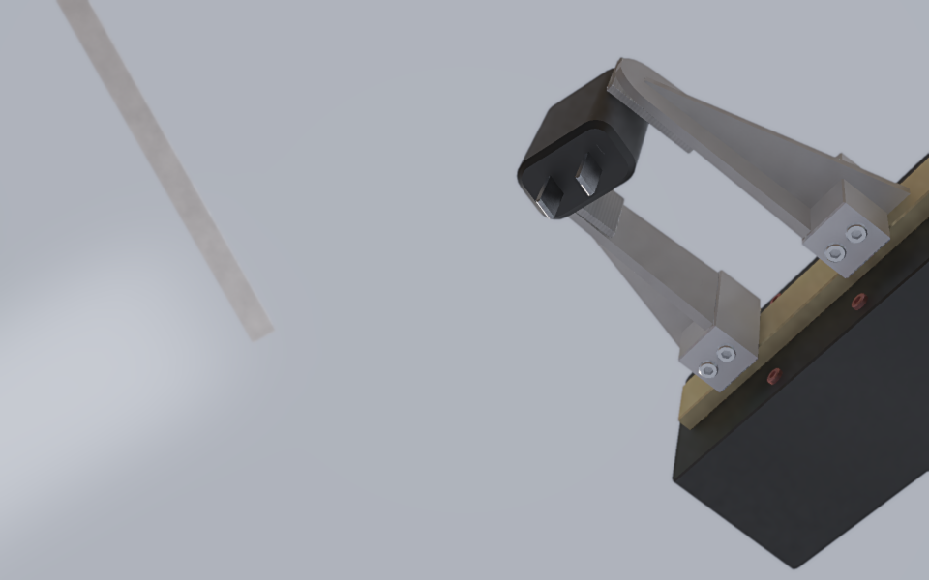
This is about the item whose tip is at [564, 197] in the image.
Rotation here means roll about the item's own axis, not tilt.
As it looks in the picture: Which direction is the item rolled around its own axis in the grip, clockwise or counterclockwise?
clockwise

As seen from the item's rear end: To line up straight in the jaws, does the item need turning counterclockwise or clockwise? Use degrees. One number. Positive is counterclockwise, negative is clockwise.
-17

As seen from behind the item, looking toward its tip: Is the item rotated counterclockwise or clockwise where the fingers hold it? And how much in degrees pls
17° counterclockwise
